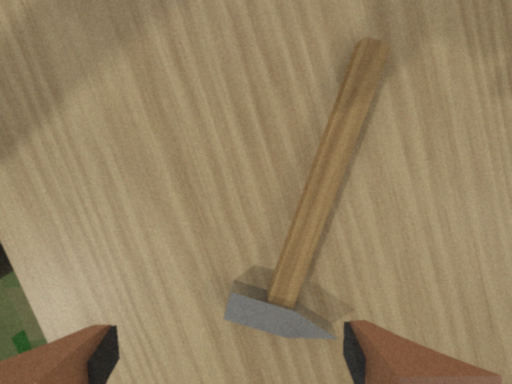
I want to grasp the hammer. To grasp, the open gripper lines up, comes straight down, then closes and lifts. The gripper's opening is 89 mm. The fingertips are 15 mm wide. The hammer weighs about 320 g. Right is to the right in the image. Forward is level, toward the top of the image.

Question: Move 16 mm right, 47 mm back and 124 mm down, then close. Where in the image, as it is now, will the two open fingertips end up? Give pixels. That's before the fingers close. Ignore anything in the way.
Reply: (202, 303) and (323, 301)

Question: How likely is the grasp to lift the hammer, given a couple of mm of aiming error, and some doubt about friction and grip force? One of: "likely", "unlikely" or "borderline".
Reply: unlikely

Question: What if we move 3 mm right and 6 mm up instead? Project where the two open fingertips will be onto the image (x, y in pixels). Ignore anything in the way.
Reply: (120, 350) and (354, 346)

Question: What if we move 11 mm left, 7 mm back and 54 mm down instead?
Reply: (134, 296) and (299, 293)
